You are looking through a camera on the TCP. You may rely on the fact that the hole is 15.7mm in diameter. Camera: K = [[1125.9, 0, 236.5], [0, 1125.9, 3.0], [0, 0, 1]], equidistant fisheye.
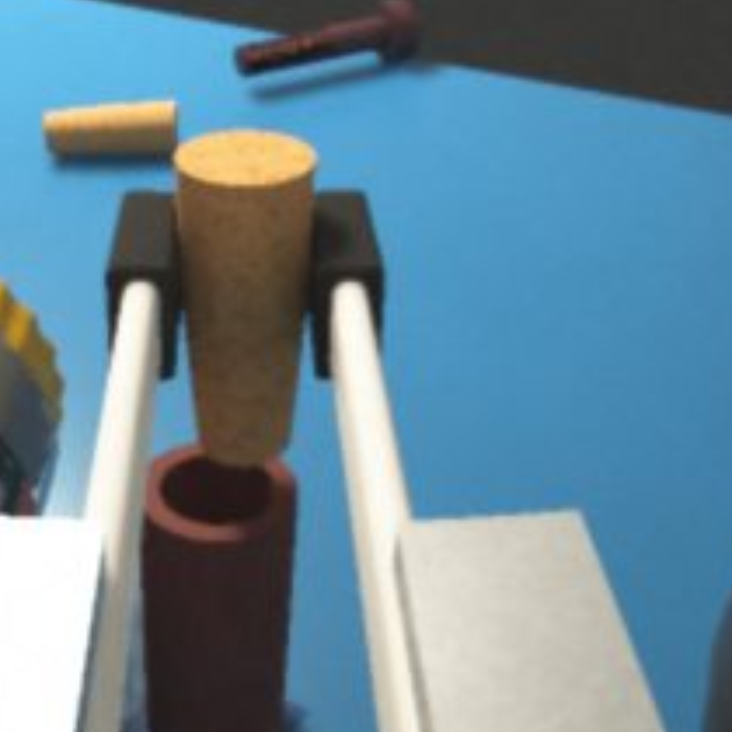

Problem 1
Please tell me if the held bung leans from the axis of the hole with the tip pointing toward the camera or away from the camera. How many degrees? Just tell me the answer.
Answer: 0°
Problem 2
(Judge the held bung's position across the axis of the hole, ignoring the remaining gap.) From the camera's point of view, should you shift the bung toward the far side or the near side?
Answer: The near side
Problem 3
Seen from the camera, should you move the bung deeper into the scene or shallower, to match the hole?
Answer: Shallower
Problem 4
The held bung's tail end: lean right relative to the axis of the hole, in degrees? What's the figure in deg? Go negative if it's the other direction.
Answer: -1
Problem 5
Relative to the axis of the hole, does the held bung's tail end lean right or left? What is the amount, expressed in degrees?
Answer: Left, 1°
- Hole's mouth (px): (217, 488)
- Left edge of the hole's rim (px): (159, 486)
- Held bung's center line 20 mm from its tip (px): (244, 308)
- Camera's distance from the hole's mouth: 15.4 cm
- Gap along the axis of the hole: 7.5 mm
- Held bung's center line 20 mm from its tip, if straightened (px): (247, 308)
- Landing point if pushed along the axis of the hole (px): (242, 481)
